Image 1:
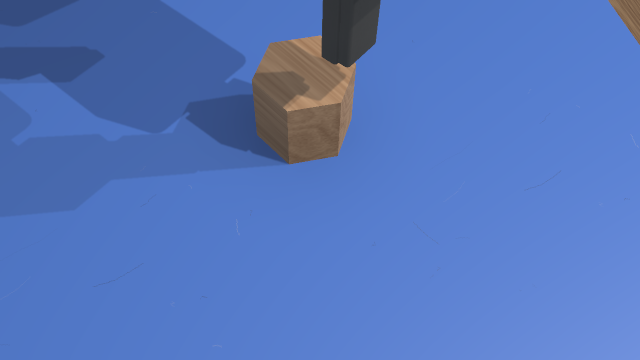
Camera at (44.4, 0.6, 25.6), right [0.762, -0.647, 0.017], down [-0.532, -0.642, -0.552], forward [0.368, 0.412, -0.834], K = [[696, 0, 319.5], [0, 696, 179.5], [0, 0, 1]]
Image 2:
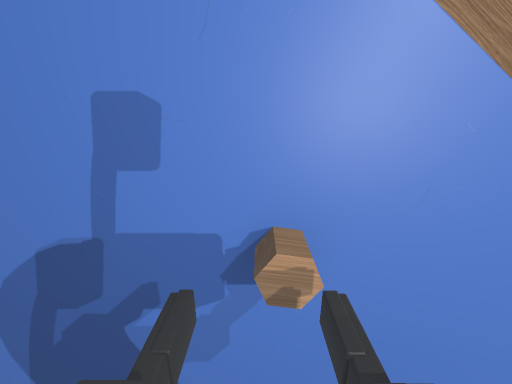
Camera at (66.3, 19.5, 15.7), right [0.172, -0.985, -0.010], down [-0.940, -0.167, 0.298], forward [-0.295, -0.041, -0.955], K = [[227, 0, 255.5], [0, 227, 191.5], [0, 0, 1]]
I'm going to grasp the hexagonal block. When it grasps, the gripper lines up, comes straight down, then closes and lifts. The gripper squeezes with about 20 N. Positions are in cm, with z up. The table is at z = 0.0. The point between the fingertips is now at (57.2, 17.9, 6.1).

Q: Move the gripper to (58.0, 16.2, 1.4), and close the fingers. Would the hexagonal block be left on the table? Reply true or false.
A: false
